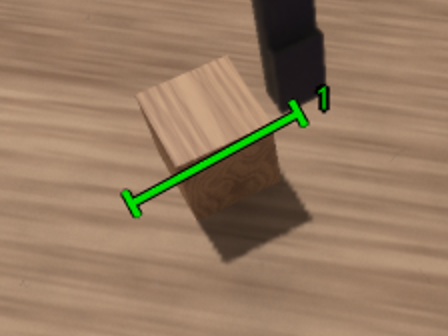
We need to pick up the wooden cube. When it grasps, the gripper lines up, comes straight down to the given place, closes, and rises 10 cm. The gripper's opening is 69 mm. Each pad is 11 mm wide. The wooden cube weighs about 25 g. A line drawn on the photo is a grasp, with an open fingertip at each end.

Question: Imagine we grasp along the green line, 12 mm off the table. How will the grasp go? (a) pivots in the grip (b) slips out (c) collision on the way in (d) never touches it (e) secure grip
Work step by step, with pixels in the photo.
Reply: Open fingertips: (131, 203) and (298, 113)
Way in: clear.
The fingers overlap it by 22 mm from their tips.
Width at the pads: 34 mm
Once gripped, the pads press on it head-on.
Weight: about 25 g
Center of mass: (211, 139), 4 mm horizontally from the middle of where it's gripped
The pads can hold that.
Answer: e
